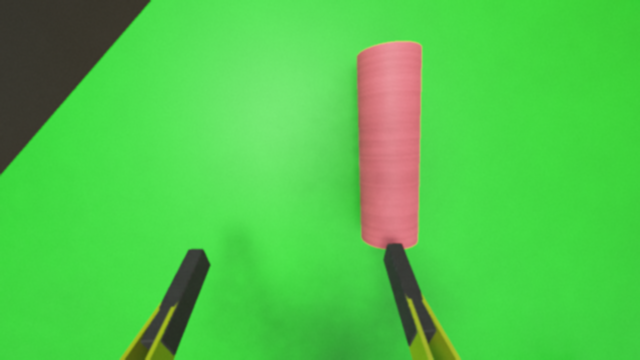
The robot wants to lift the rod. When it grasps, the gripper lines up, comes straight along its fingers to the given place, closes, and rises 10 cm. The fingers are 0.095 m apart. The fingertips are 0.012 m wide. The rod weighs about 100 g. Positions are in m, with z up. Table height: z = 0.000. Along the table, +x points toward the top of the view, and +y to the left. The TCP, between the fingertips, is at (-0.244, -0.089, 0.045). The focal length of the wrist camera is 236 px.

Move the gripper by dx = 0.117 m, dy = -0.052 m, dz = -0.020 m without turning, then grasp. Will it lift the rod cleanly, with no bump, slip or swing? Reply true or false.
false

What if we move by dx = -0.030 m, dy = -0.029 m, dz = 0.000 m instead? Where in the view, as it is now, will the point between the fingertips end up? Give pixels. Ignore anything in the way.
(349, 302)

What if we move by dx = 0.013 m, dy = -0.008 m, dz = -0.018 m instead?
(312, 219)
